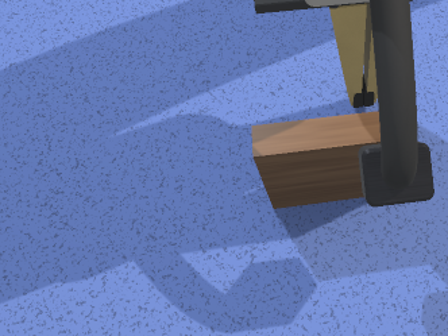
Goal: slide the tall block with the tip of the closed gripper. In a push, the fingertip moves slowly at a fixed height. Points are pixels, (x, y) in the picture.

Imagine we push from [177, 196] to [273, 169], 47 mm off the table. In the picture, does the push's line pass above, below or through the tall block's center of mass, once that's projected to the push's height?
Through it

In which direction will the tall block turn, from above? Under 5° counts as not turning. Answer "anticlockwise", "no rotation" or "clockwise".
no rotation
